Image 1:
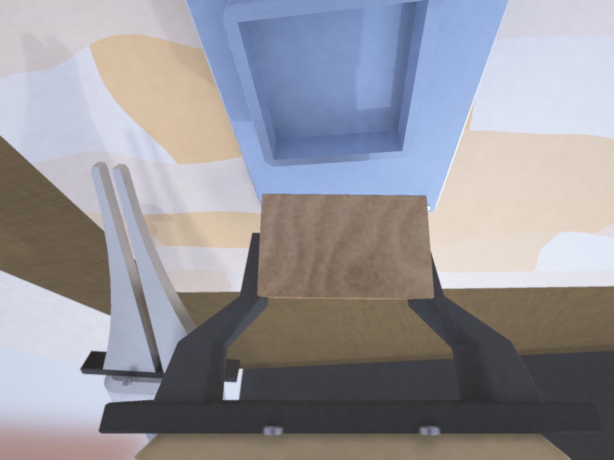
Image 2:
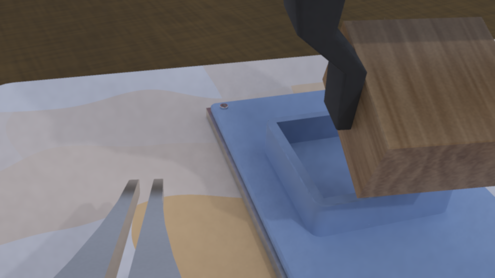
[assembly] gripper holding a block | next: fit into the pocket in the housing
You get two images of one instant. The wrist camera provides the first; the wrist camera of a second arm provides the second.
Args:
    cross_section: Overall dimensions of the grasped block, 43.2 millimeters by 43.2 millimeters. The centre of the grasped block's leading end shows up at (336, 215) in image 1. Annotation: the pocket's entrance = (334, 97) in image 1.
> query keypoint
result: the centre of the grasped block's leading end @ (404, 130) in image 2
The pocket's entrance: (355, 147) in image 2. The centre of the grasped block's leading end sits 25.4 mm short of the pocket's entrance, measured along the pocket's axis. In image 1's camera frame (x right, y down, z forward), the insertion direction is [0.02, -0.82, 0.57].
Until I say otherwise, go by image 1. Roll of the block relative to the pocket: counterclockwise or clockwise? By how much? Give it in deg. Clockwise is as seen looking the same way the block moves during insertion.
clockwise, 7°
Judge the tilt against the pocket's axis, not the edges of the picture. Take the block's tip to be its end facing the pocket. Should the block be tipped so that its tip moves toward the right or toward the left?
Its tip should move toward the left.
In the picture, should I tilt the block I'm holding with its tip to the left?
Yes
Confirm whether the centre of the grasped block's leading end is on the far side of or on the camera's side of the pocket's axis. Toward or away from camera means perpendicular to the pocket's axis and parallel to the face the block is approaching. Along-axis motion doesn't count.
far side
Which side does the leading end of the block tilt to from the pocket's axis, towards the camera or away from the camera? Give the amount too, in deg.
towards, 22°
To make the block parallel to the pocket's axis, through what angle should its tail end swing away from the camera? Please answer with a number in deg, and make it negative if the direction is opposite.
-22
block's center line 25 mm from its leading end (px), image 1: (337, 293)
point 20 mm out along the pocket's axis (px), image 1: (336, 141)
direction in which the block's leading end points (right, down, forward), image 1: [0.01, -0.98, 0.22]
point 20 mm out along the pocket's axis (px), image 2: (364, 102)
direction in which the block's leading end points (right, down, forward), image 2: [-0.11, 0.55, 0.83]
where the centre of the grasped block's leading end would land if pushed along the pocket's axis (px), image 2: (388, 192)
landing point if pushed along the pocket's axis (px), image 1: (334, 161)
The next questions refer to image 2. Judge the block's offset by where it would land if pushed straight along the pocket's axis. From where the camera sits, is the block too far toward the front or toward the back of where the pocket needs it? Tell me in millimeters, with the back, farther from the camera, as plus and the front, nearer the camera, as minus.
-22.0 mm
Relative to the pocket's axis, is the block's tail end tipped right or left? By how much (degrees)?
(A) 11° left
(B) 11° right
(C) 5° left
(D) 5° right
B
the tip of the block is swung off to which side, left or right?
left
